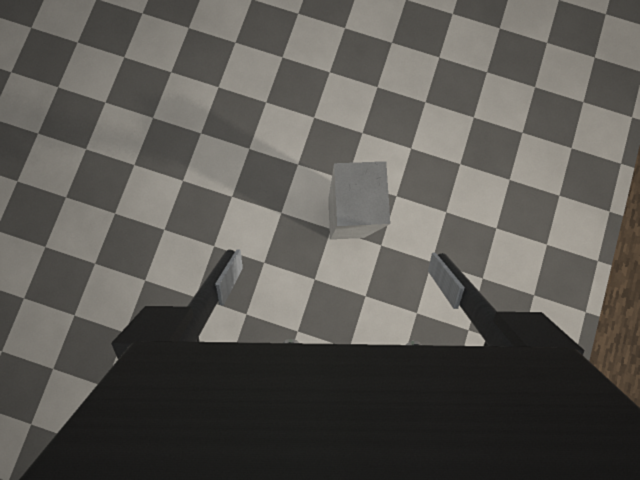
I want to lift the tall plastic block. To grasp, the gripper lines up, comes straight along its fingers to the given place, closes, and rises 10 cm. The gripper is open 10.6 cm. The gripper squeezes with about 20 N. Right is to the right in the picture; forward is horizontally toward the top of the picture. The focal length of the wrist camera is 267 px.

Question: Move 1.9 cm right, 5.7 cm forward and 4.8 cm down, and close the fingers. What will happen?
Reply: It's held firmly, and lifts cleanly.

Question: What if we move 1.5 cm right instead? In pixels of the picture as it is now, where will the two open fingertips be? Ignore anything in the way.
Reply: (268, 258) and (455, 261)

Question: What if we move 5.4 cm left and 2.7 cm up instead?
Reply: (108, 257) and (336, 261)
